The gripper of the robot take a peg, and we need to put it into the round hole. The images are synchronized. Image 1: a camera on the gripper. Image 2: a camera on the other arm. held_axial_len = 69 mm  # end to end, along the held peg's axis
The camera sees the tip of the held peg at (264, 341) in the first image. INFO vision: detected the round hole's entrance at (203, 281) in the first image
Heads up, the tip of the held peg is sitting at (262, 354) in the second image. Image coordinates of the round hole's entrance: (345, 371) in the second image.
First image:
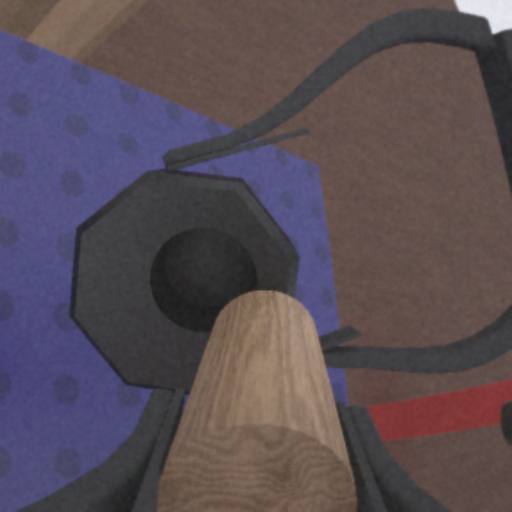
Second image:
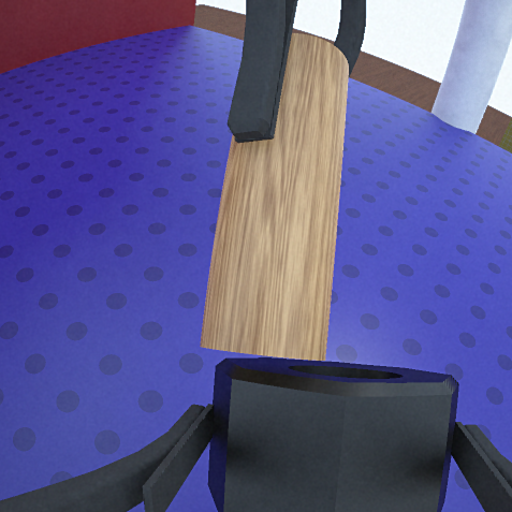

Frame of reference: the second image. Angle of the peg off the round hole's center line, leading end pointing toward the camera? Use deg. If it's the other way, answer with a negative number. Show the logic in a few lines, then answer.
Leading end at (262, 354)
50 mm back along its center line: (289, 131)
If it were straight, that would be at (286, 126)
The difference has a component of 4.4 px away from the camera
At about 2.04 px/mm, that's 4.4 / 2.04 = 2.2 mm
Its back end leans asin(2.2 / 50) = 3° that way, so its leading end points toward the camera
Answer: 3
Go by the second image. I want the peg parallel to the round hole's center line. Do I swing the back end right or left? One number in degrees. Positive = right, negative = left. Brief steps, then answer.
Leading end at (262, 354)
50 mm back along its center line: (289, 131)
If it were straight, that would be at (286, 126)
The difference has a component of 2.4 px right
At about 4.37 px/mm, that's 2.4 / 4.37 = 0.5 mm
Its back end leans asin(0.5 / 50) = 1° that way, so its leading end points left
Answer: -1
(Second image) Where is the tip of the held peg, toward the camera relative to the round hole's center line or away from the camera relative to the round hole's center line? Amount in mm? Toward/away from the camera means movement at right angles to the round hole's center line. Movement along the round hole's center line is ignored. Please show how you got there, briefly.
The second image: leading end at (262, 354), round hole at (345, 371)
The first image: leading end at (264, 341), round hole at (203, 281)
Let g be the gap along the axis, d the offset away from the second image's camera, and s the offset to the right in the second image
s ≈ -17.9 mm
In the second image it looks 2.0 mm out along the axis: 1.0 g + 0.08 d + 0.01 s = 2.0
In the first image it looks 18.5 mm across the axis (right is positive): -0.81 d - 0.59 s = 18.5
Solving: g = 3.0 mm, d = -9.8 mm
Answer: toward, 9.8 mm
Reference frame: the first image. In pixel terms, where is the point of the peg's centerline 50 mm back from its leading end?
(259, 439)
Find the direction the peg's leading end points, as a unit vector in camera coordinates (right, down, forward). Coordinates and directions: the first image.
[0.07, -0.01, 1.00]
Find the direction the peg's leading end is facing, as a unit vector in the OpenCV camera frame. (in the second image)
[-0.09, 0.97, -0.21]
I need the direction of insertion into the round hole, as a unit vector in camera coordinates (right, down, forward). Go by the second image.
[-0.08, 0.98, -0.17]
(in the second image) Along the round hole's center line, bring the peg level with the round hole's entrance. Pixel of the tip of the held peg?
(261, 368)
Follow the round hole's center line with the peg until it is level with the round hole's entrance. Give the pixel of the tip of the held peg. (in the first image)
(263, 337)
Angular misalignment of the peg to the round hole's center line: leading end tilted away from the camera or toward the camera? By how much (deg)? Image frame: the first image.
0°
